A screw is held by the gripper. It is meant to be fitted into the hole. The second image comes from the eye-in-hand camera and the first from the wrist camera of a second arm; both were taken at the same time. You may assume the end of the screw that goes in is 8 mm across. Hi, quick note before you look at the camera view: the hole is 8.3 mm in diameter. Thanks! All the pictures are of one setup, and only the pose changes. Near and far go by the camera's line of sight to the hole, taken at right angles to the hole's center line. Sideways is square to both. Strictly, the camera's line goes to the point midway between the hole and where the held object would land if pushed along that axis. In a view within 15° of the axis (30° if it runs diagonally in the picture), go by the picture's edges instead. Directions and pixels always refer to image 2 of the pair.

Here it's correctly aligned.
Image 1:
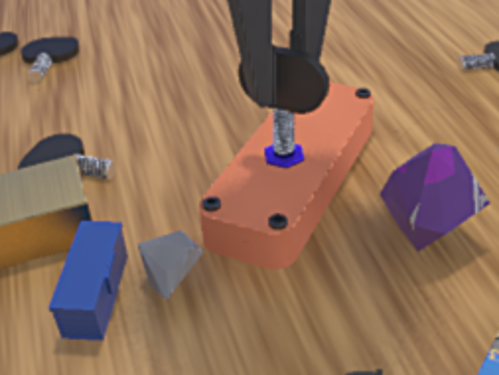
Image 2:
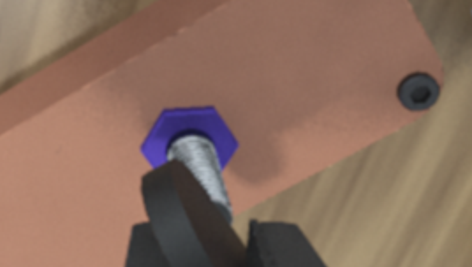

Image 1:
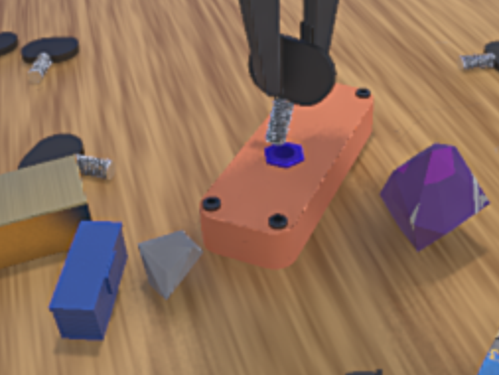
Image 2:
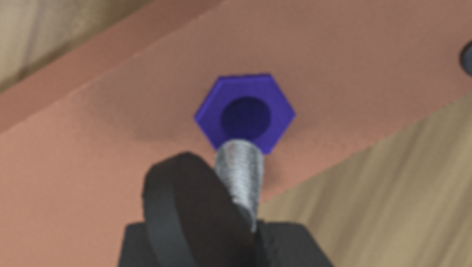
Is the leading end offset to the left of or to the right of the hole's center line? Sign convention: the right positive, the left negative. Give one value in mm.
-3.2
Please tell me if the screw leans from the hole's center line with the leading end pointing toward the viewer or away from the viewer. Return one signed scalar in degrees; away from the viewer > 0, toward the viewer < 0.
6.0
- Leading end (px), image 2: (239, 160)
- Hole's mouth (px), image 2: (245, 119)
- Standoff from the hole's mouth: 1.1 mm

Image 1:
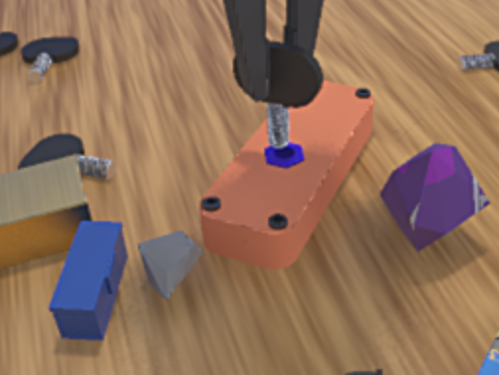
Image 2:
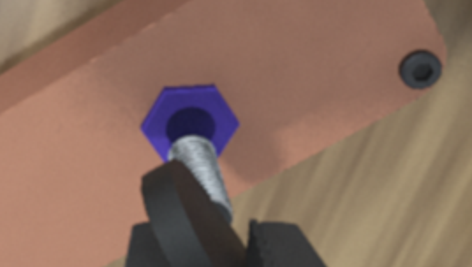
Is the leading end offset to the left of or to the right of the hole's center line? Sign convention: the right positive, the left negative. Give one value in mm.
-0.9
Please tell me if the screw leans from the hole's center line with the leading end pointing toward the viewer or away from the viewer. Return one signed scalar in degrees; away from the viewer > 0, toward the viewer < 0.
0.0
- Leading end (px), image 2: (191, 156)
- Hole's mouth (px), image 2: (190, 128)
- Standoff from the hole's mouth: 2.6 mm

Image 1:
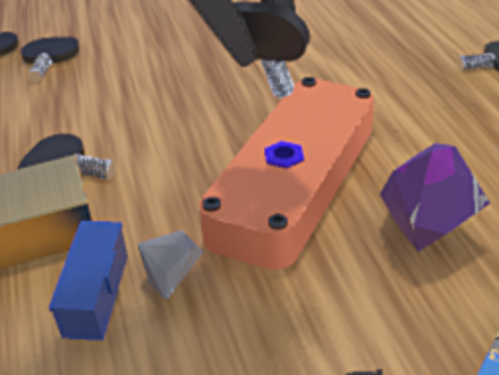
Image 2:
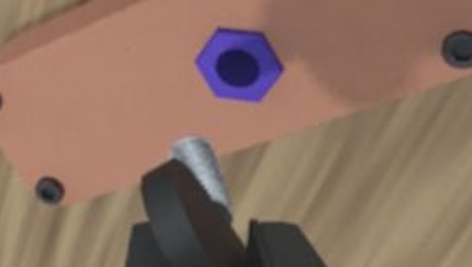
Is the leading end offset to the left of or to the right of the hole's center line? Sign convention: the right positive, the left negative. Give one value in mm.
-1.3
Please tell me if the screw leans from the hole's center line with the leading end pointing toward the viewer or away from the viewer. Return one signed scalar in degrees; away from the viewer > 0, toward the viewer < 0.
11.4
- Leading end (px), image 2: (191, 156)
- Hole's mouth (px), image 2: (237, 68)
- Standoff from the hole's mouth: 24.5 mm

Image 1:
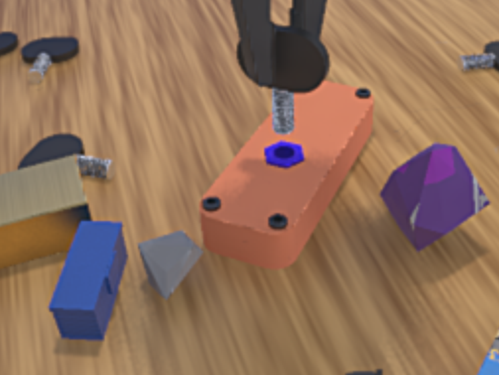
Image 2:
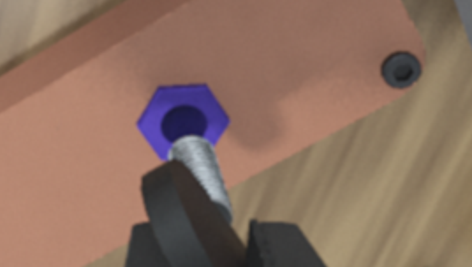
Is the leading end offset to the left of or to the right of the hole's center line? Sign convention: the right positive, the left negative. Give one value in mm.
0.1
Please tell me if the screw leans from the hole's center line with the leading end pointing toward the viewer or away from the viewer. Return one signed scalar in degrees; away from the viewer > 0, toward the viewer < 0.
-0.1
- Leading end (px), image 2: (191, 156)
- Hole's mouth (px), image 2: (183, 125)
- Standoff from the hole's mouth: 10.3 mm

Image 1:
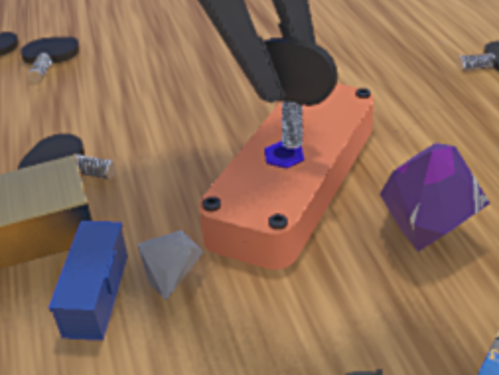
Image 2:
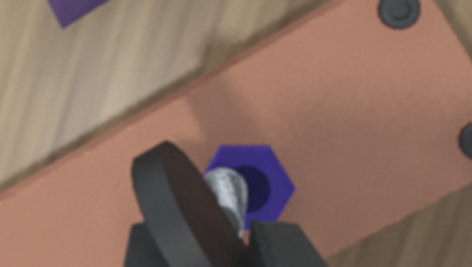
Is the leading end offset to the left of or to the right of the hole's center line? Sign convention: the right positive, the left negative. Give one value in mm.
-3.7
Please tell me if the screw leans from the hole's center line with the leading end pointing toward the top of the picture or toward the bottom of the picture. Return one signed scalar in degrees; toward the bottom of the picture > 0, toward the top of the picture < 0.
-4.0
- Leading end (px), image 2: (222, 190)
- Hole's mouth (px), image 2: (245, 189)
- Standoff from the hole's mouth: 2.7 mm
